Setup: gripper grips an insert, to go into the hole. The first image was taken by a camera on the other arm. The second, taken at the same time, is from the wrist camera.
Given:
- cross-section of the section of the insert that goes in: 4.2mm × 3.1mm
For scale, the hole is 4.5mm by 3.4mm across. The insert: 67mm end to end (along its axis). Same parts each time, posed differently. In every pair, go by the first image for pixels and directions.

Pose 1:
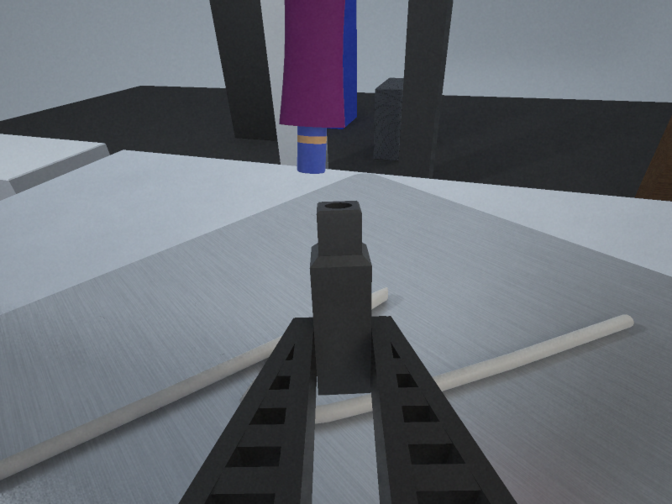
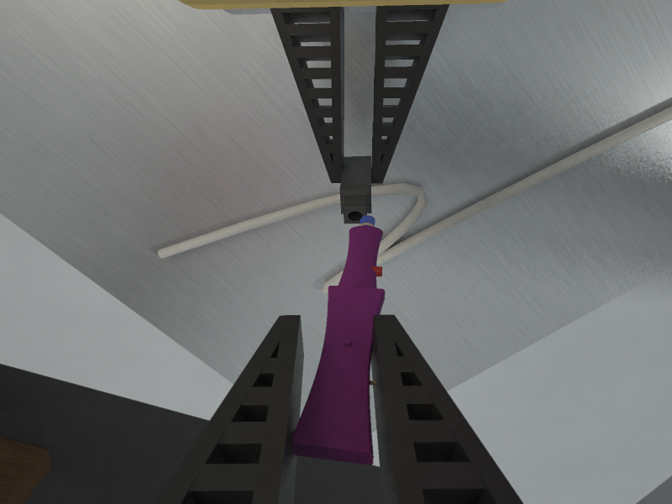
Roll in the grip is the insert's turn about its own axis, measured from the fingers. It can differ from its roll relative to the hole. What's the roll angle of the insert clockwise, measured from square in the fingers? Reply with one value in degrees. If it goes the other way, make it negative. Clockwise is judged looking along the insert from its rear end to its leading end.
-2

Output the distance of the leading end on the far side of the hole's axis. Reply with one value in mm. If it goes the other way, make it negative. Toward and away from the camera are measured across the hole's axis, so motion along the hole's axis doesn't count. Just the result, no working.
-2

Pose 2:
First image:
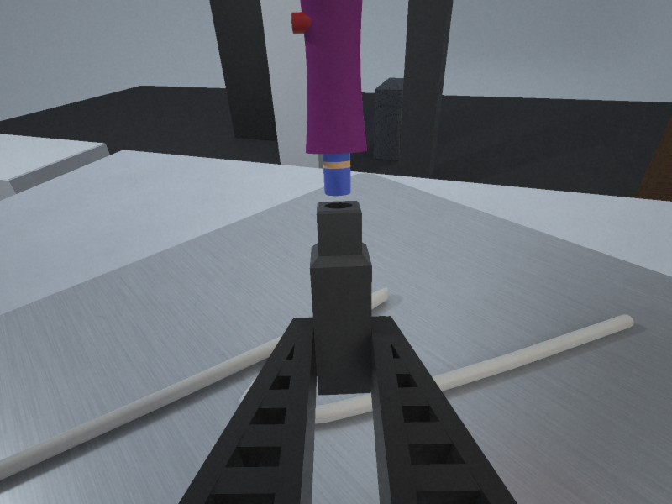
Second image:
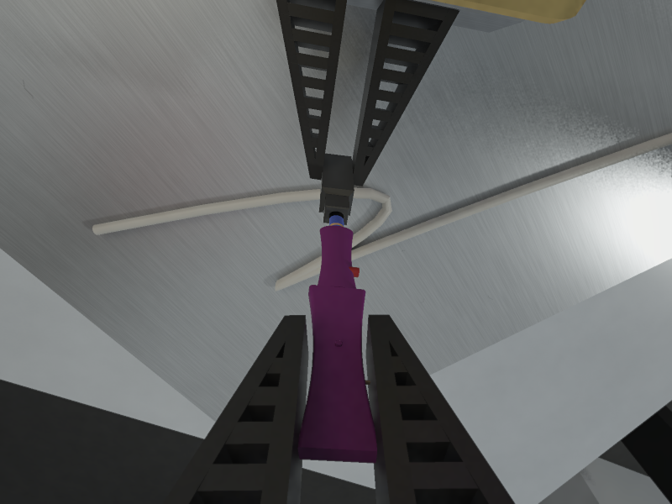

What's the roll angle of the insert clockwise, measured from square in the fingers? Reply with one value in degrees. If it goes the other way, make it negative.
8

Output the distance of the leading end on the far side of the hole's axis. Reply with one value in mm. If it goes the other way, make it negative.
0

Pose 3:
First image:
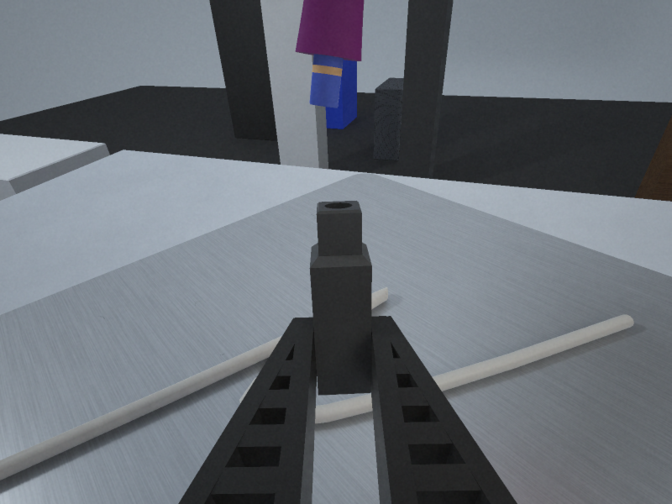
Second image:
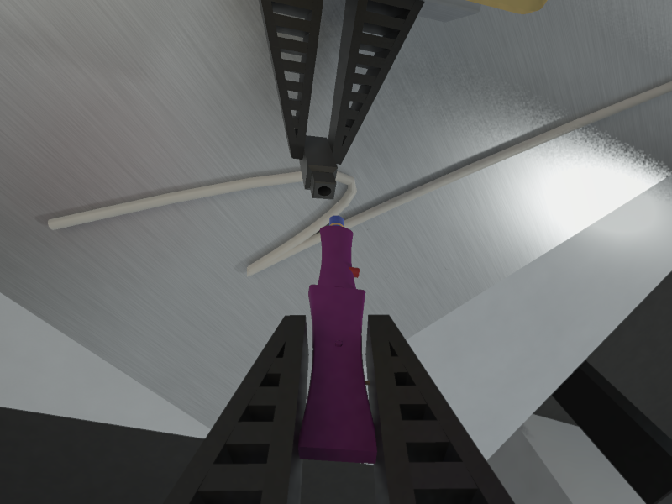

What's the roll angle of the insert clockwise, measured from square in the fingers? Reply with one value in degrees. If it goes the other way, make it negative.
9

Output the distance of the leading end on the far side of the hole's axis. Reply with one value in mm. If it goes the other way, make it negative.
1
